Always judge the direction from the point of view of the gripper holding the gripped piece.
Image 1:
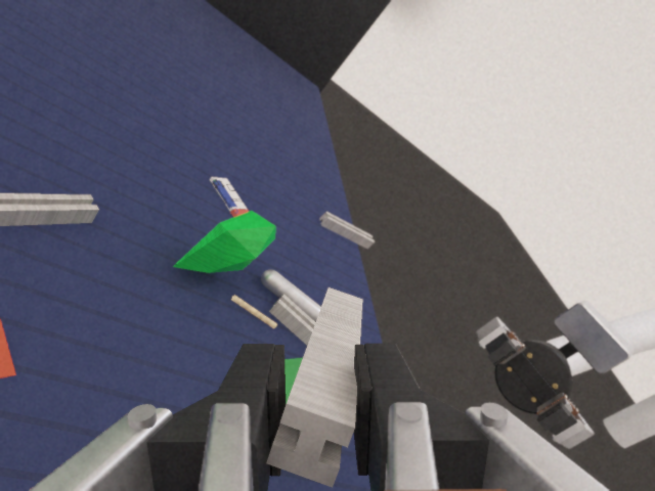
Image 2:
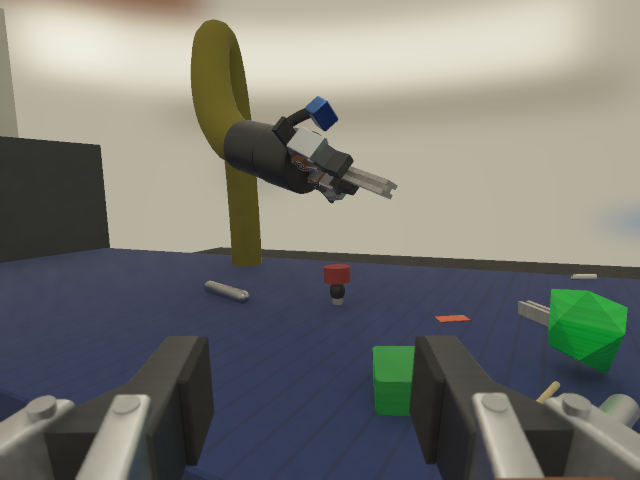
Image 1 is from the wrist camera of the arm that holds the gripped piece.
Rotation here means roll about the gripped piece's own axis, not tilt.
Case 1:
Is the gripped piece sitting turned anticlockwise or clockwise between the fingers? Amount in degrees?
clockwise, 18°
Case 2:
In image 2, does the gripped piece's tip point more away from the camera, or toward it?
toward
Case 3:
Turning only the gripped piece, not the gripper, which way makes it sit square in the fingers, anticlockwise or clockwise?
anticlockwise
